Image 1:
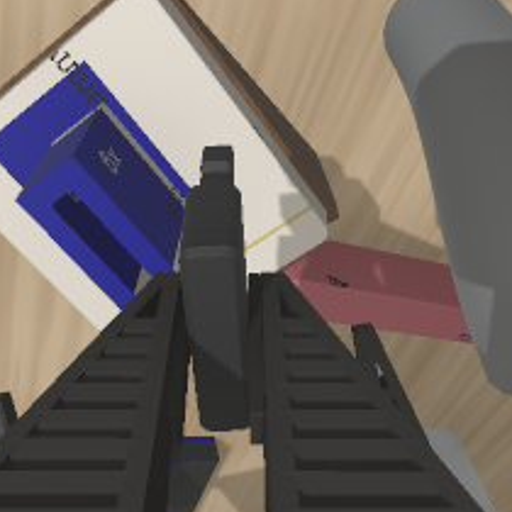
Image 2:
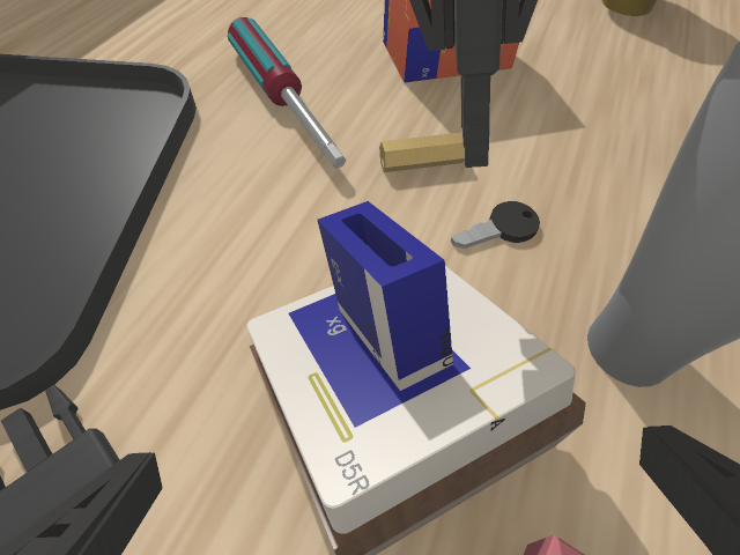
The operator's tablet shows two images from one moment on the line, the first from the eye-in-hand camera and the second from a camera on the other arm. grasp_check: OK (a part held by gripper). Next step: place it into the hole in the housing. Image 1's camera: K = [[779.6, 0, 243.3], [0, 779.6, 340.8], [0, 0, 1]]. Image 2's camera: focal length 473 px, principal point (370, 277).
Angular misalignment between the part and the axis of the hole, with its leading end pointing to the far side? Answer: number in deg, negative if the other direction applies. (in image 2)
+3
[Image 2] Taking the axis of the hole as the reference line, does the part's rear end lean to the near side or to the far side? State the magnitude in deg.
3° to the near side
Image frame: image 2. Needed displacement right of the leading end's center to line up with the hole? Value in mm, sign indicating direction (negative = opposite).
-26.7
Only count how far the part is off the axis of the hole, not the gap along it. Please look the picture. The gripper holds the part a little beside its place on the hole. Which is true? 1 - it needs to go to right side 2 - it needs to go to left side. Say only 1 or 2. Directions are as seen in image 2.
2
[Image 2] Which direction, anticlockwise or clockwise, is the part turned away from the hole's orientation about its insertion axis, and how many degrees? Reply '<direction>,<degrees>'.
clockwise,33
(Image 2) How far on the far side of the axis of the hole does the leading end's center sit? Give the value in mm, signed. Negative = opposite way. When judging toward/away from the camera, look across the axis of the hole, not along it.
+12.9
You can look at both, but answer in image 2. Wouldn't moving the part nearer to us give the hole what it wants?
Yes
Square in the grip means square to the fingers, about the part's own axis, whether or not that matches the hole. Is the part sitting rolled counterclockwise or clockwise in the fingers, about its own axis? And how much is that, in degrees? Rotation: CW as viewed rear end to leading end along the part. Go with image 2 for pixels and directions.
4° counterclockwise
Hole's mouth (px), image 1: (110, 250)
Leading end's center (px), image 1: (223, 213)
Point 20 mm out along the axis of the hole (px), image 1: (91, 301)
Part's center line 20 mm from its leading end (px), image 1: (221, 274)
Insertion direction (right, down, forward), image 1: [0.04, -0.57, 0.82]
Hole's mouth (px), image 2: (373, 237)
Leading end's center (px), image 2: (473, 143)
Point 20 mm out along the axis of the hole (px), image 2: (360, 161)
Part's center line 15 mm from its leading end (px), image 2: (474, 80)
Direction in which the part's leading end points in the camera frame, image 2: [0.13, 0.78, 0.62]
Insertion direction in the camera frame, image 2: [0.16, 0.81, 0.57]
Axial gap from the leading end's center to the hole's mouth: 15.7 mm
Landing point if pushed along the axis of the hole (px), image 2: (475, 201)
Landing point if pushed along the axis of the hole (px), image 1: (228, 178)
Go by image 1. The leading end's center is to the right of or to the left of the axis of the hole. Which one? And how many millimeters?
19.0 mm right
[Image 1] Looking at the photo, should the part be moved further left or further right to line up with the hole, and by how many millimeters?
Further left, 19.0 mm
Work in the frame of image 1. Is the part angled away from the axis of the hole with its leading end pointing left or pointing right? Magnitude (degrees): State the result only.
3° left
